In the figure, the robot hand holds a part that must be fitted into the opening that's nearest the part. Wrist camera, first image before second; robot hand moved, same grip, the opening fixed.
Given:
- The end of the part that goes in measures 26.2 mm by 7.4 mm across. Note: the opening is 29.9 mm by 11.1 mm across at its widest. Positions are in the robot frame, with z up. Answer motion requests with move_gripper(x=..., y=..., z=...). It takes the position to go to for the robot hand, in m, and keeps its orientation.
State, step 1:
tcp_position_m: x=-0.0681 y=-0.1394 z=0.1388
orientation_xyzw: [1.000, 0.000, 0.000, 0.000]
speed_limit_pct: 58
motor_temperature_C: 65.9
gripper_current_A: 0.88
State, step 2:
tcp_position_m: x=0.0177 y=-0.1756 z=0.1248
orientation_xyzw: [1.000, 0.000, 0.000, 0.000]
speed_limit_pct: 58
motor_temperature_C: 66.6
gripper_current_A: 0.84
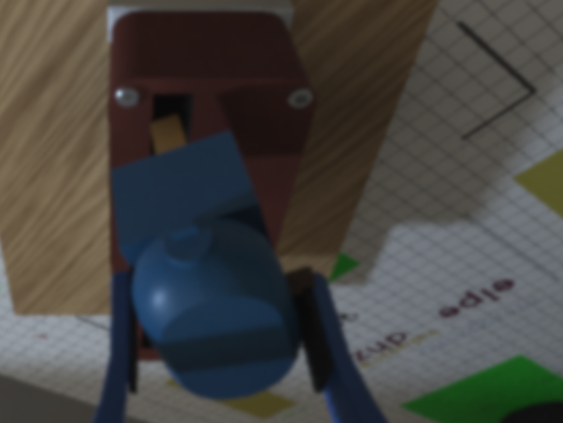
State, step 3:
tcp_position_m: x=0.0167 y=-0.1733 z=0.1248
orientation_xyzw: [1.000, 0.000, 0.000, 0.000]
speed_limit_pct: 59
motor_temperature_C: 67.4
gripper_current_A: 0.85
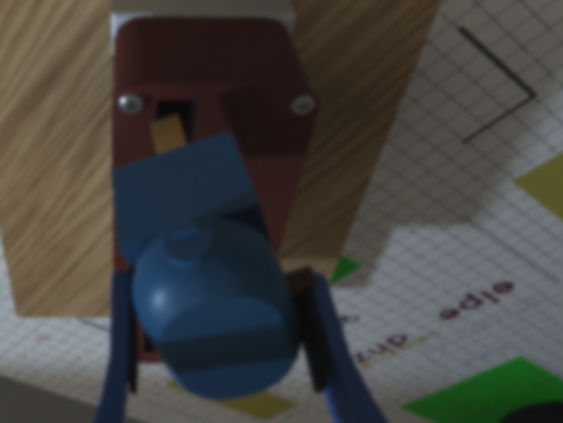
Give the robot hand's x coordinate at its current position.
0.0167 m
